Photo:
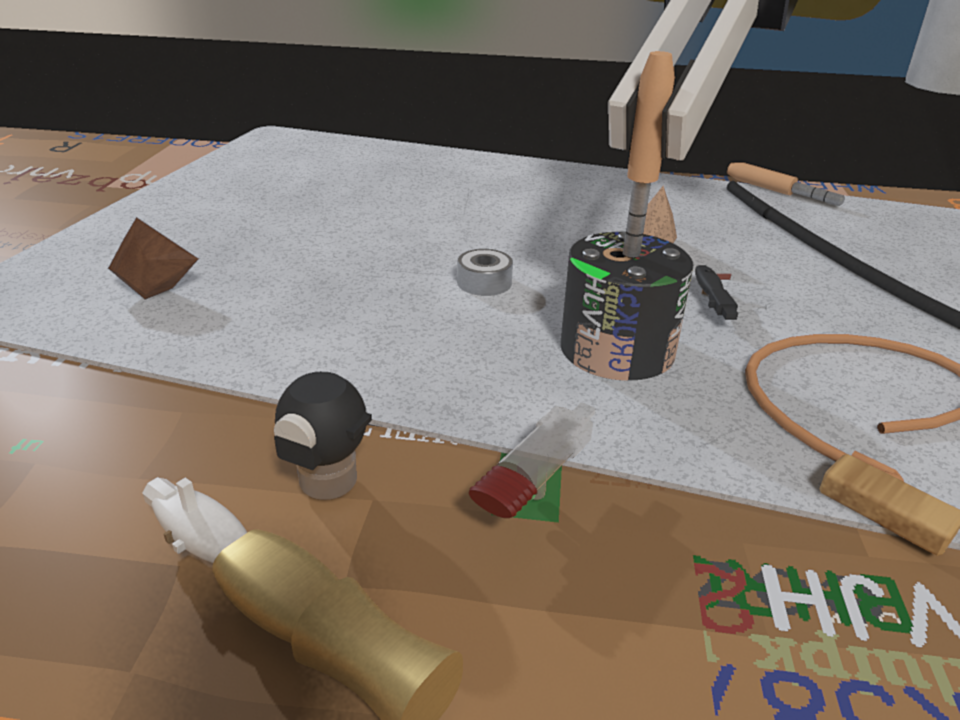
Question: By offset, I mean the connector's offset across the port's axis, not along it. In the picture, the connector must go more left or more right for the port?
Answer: More left
